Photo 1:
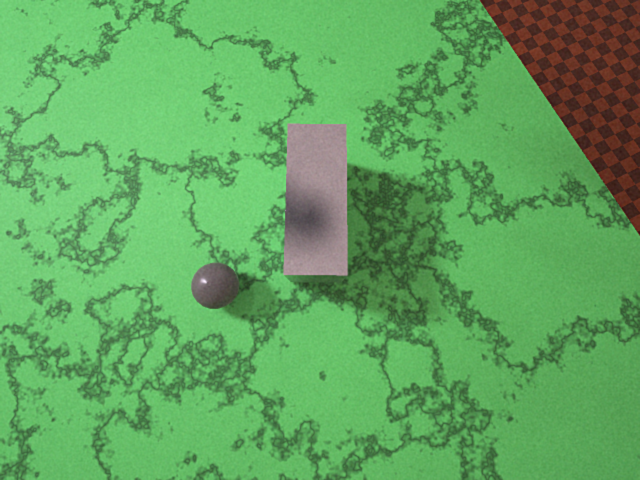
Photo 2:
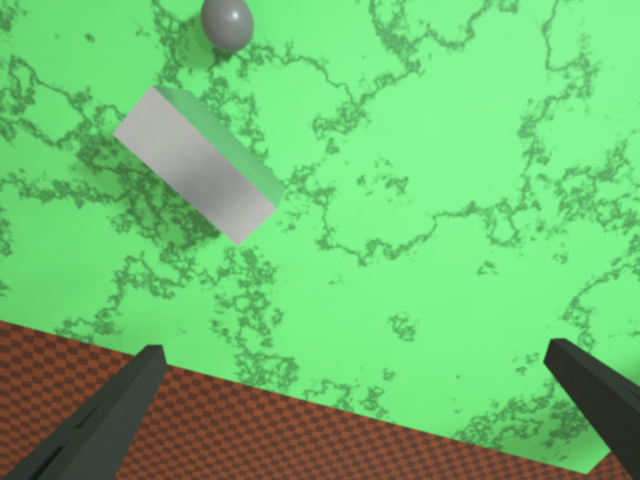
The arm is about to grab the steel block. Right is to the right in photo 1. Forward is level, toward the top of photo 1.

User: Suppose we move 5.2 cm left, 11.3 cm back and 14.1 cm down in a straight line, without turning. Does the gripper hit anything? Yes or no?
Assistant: No
